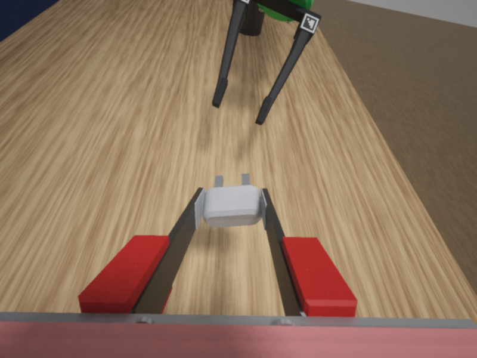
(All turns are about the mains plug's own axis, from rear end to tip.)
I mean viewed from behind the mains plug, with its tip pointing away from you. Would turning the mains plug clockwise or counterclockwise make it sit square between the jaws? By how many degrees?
5° clockwise
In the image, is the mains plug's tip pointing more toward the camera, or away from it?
Away
